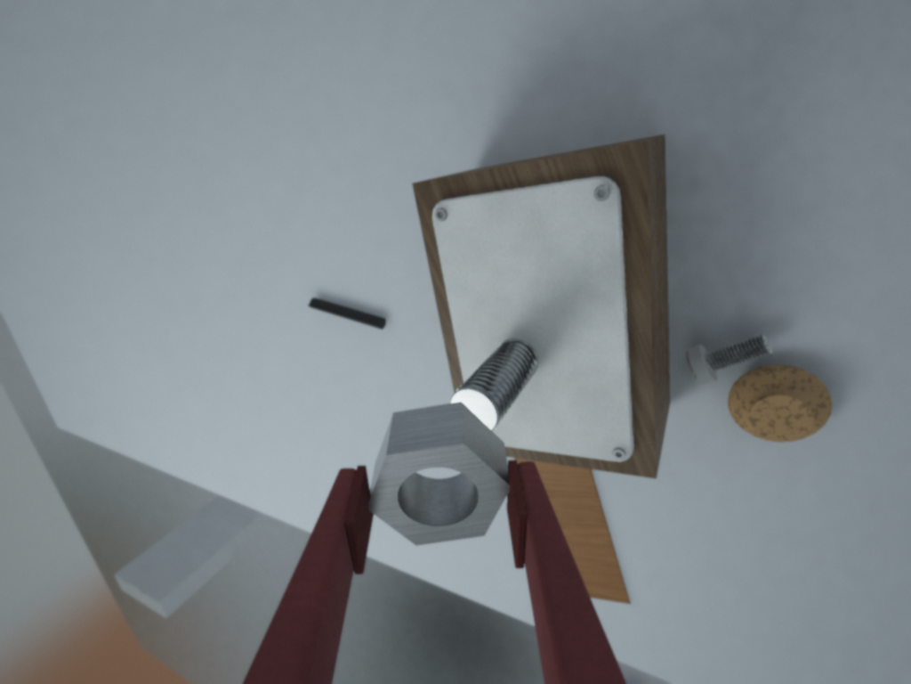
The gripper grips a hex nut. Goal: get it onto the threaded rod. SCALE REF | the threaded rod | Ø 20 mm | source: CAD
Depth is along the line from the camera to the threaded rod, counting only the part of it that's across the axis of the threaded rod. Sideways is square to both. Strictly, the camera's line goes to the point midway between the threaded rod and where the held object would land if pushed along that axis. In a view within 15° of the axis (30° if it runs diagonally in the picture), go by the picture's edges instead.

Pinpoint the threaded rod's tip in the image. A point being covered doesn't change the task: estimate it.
x=473, y=412

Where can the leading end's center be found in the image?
x=439, y=451

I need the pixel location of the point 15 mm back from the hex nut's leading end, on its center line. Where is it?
x=438, y=492

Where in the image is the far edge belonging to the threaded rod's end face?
x=461, y=426

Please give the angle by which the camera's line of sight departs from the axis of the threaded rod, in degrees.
41 deg

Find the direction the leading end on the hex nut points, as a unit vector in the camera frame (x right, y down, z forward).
[-0.02, -0.47, 0.88]

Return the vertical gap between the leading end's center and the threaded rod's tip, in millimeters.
37 mm

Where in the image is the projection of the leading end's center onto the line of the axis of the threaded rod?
x=420, y=475

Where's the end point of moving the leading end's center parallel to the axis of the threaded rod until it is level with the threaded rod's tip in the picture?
x=491, y=389

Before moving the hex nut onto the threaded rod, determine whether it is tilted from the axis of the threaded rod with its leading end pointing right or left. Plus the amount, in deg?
Left, 25 deg

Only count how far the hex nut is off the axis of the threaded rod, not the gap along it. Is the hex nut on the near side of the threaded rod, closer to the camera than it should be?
Yes

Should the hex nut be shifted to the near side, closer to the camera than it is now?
No
